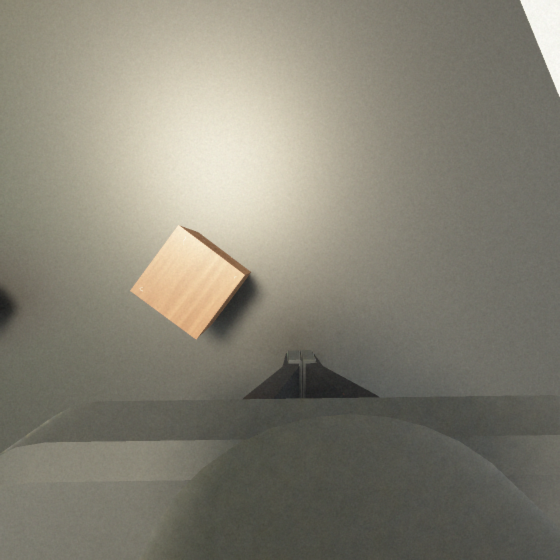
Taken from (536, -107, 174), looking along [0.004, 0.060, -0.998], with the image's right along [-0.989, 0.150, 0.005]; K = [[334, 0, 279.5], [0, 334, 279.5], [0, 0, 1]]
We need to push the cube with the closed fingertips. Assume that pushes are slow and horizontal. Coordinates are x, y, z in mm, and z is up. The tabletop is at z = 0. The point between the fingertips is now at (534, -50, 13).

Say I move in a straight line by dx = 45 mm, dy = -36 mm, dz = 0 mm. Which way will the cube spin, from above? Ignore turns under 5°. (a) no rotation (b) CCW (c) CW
c

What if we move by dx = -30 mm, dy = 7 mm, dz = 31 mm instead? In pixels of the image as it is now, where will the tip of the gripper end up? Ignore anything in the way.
(382, 407)
